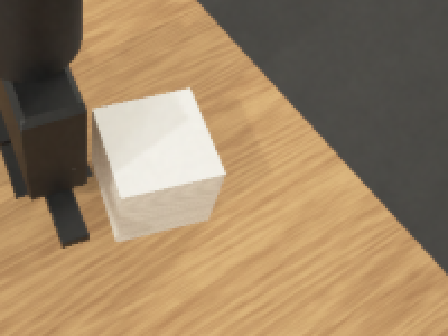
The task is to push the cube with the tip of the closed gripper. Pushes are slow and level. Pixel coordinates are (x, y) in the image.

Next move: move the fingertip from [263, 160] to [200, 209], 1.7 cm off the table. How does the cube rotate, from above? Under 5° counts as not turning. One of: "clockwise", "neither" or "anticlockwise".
clockwise
